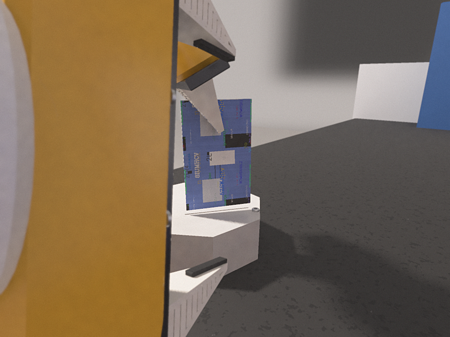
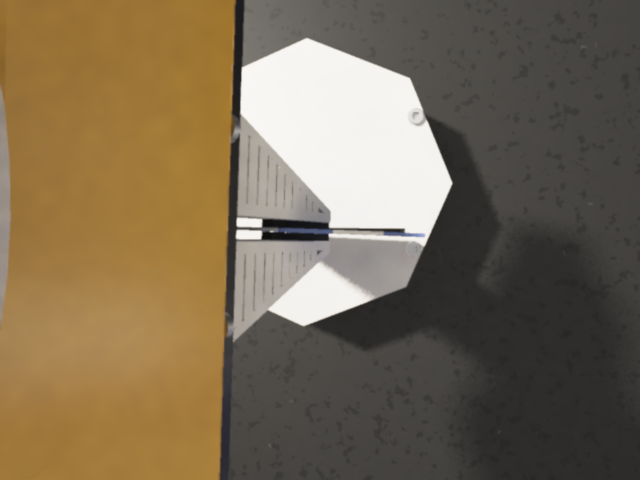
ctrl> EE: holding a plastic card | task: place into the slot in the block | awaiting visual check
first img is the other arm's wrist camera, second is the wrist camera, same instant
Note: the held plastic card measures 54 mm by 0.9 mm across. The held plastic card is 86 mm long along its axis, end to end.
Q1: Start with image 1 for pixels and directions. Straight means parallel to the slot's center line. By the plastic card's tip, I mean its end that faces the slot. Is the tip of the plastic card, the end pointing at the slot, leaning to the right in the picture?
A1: Yes
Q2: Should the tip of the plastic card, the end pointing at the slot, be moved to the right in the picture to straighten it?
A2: No
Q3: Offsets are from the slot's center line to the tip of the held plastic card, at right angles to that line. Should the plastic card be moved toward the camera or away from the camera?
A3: away from the camera
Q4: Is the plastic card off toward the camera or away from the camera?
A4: toward the camera
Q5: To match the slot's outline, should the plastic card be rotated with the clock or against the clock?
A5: against
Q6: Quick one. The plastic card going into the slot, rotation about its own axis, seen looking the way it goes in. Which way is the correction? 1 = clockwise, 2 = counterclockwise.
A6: 2
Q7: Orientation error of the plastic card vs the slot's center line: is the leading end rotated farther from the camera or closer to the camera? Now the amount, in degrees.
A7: 0 degrees
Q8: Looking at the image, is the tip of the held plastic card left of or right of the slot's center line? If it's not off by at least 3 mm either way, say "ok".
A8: ok
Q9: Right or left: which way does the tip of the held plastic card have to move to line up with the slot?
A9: Left
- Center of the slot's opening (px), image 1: (217, 210)
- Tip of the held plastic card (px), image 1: (219, 206)
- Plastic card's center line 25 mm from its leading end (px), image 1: (218, 177)
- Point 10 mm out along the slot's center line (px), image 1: (217, 199)
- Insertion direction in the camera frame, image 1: [-0.01, 0.96, 0.28]
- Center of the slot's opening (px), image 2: (338, 229)
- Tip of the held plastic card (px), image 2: (339, 233)
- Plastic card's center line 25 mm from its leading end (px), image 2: (332, 232)
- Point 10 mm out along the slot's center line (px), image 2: (336, 229)
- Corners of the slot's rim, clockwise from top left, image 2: (274, 226), (403, 228), (403, 232), (274, 230)
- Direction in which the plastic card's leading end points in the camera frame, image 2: [0.14, -0.02, 0.99]
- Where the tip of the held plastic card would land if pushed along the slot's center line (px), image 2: (340, 233)
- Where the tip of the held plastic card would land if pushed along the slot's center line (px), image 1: (219, 211)
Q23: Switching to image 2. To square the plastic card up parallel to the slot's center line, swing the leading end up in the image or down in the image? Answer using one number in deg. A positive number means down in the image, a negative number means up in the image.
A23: 0
